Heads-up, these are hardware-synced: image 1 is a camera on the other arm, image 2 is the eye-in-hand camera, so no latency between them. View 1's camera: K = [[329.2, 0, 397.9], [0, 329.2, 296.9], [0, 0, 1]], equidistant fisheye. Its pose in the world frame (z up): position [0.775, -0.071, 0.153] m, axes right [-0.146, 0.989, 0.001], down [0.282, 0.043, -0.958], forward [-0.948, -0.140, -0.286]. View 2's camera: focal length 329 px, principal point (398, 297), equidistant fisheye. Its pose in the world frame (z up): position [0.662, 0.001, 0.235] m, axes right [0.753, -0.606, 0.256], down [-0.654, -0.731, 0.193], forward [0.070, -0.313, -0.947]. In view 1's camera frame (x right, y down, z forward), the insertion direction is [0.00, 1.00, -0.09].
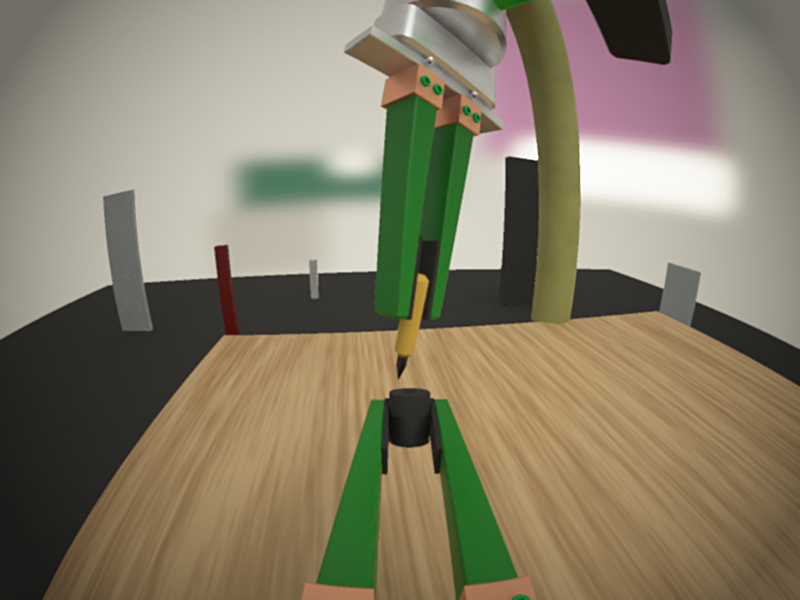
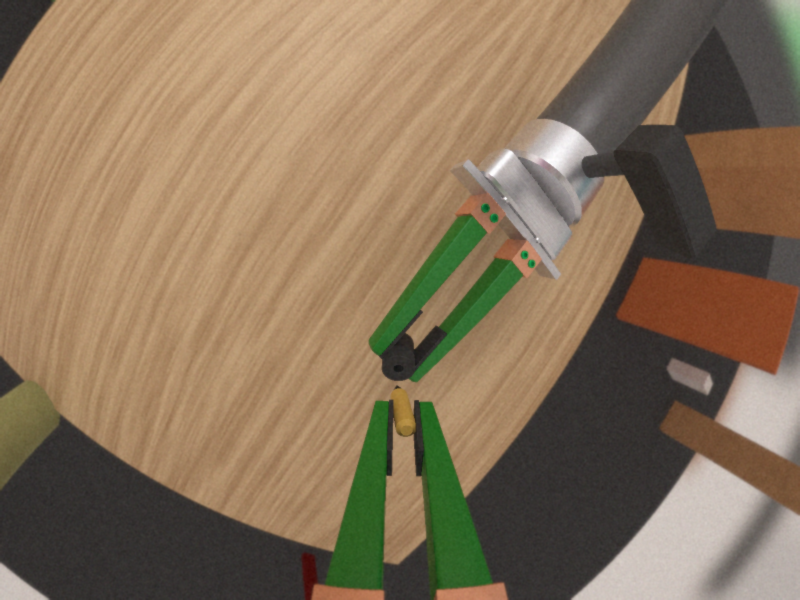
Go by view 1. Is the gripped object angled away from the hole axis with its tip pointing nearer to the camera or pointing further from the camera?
further
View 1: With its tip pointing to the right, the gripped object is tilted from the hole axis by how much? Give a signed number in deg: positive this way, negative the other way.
-10
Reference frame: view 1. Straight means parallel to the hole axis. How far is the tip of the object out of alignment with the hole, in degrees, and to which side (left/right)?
10 degrees, left
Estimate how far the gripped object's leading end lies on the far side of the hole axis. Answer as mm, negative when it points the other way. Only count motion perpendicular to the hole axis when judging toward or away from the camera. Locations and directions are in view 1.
6.3
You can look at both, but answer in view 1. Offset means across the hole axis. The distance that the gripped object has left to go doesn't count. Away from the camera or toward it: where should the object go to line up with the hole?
Toward it
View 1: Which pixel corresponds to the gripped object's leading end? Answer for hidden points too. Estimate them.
(398, 379)
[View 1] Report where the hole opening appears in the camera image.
(409, 391)
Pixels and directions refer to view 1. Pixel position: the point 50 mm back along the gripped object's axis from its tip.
(418, 275)
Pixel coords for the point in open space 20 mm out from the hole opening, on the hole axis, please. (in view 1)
(409, 348)
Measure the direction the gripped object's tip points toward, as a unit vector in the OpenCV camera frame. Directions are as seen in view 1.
[-0.18, 0.96, 0.22]
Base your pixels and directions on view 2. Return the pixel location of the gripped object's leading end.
(396, 385)
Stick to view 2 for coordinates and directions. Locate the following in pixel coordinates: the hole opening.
(398, 369)
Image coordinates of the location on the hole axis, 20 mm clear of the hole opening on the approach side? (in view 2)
(398, 394)
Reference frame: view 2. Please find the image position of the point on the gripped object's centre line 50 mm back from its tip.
(406, 429)
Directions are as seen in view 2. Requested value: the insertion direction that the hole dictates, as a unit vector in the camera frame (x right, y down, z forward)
[0.01, -0.46, 0.89]
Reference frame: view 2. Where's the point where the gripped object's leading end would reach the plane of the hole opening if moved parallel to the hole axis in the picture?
(396, 380)
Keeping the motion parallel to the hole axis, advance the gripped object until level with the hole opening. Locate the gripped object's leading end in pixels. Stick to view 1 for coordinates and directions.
(398, 389)
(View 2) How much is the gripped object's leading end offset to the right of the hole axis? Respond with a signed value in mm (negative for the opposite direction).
-0.8
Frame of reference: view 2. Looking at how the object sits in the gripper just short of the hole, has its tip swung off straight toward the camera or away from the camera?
Its tip has swung 20° away from the camera.
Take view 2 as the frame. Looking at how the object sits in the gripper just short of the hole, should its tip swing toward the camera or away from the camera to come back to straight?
Its tip should swing 20° toward the camera.
